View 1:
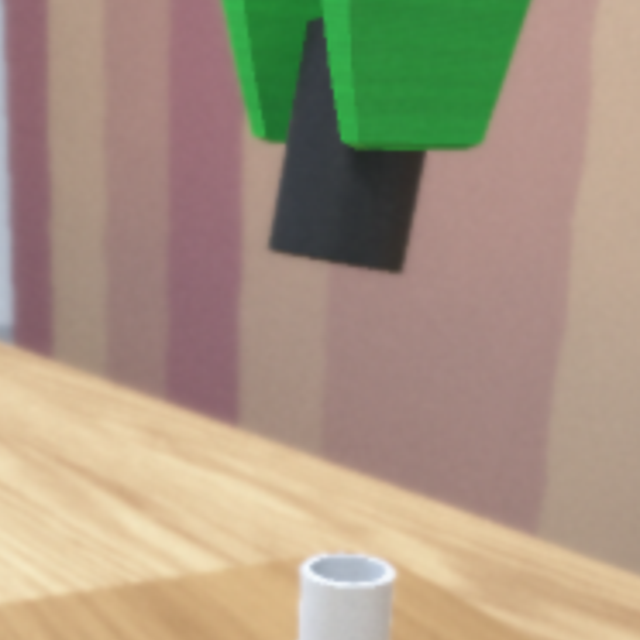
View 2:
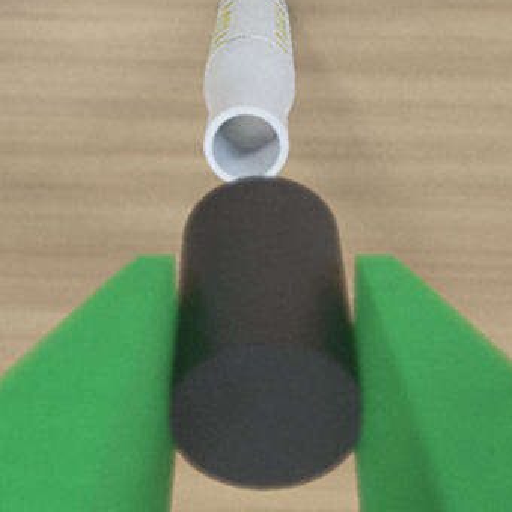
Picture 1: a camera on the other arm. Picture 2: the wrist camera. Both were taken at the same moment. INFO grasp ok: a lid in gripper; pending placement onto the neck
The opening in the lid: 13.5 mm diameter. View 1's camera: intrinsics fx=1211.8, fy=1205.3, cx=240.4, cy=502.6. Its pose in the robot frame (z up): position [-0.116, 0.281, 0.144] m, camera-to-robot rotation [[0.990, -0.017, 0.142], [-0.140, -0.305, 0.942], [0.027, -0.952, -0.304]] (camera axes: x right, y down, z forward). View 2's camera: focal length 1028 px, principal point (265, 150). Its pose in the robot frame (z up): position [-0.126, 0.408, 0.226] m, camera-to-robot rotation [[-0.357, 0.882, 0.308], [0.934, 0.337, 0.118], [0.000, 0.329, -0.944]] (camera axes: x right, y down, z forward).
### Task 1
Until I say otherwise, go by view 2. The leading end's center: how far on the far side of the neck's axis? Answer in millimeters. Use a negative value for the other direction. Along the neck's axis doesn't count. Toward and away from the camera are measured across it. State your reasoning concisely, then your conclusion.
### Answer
View 2: leading end at (261, 240), neck at (246, 147)
View 1: leading end at (334, 263), neck at (348, 568)
Let g be the gap along the axis, d the offset away from view 2's camera, and s the offset to the right in view 2
s ≈ 2.2 mm
In view 2 it looks 9.7 mm out along the axis: 0.33 g + 0.94 d - 0.02 s = 9.7
In view 1 it looks 36.2 mm out along the axis: 0.94 g + 0.19 d + 0.3 s = 36.2
Solving: g = 38.4 mm, d = -3.1 mm
Answer: -3.1

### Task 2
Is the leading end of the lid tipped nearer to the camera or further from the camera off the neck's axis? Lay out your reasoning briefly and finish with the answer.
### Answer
Leading end at (261, 240)
20 mm back along its center line: (265, 371)
If it were straight, that would be at (260, 336)
The difference has a component of 36.2 px further from the camera
At about 10.13 px/mm, that's 36.2 / 10.13 = 3.6 mm
Its tail end leans asin(3.6 / 20) = 10° that way, so its leading end points nearer to the camera
Answer: nearer

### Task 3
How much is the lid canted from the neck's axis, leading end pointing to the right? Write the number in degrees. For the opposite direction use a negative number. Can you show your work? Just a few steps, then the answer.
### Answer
Leading end at (261, 240)
20 mm back along its center line: (265, 371)
If it were straight, that would be at (260, 336)
The difference has a component of 6.5 px to the right
At about 11.52 px/mm, that's 6.5 / 11.52 = 0.6 mm
Its tail end leans asin(0.6 / 20) = 2° that way, so its leading end points to the left
Answer: -2

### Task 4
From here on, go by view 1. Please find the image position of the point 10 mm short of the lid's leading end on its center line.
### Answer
(350, 177)

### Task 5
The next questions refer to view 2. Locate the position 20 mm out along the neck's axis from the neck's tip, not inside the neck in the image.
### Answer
(243, 200)

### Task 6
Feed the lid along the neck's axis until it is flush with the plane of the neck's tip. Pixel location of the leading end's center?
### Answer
(262, 127)

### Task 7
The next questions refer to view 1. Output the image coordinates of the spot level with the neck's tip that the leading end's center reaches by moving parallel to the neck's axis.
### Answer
(319, 566)
